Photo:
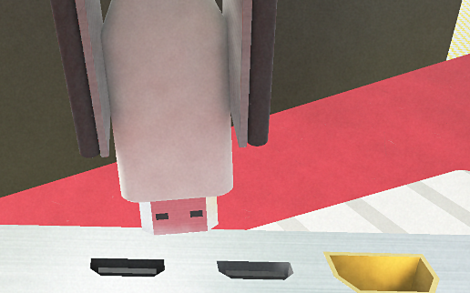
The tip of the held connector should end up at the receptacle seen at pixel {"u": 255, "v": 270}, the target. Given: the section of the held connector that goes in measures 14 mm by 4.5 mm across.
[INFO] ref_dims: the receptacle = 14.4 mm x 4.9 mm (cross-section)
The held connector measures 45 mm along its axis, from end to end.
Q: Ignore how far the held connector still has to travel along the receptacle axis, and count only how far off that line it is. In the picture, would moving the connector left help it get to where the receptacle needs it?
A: No

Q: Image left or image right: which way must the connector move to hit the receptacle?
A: Image right

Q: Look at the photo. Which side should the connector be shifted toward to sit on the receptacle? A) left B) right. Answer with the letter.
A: B

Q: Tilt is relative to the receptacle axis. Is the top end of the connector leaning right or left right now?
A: Left

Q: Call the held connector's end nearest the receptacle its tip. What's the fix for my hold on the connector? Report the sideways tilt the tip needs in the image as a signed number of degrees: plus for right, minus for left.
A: -7°
